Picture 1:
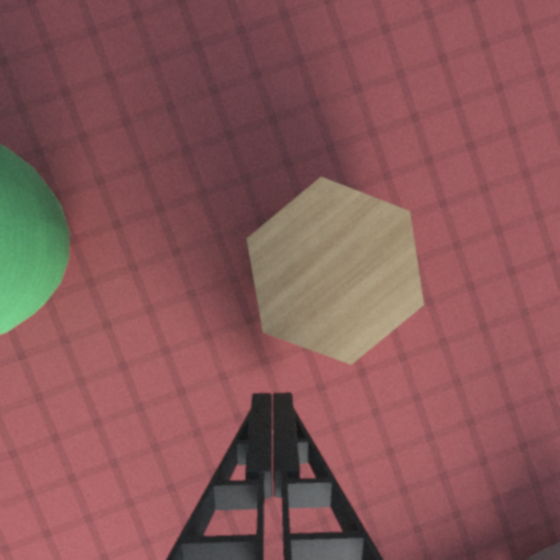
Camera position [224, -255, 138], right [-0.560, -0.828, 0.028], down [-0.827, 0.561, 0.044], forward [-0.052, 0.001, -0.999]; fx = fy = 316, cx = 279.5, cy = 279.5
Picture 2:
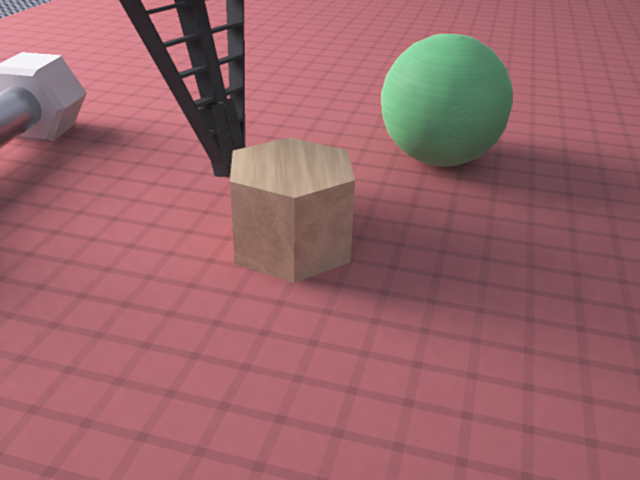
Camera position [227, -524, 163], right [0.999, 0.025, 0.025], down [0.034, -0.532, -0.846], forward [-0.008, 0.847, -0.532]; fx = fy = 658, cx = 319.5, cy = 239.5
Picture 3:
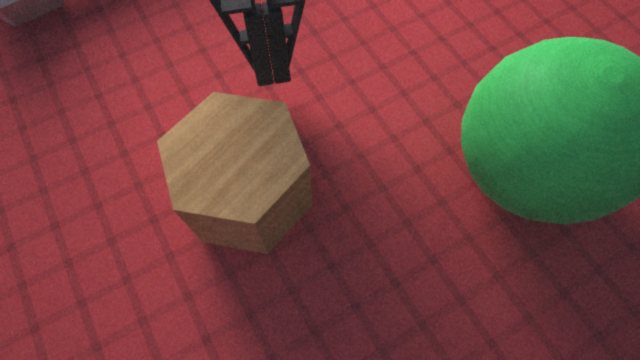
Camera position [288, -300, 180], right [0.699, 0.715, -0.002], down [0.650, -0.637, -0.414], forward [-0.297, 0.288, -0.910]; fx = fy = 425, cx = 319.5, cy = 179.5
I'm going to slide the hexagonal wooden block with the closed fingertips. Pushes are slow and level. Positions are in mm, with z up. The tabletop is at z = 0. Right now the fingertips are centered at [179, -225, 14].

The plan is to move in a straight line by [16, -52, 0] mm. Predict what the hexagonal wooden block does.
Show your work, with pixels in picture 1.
The push goes from [272, 403] to [358, 297].
In picture 1, it goes mostly up.
The center of mass is at [325, 271].
The push's line passes right of the center of mass.
Pushing up, right of the center of mass, turns it counterclockwise.
Answer: It slides, and turns counterclockwise by about 35° (seen from above).
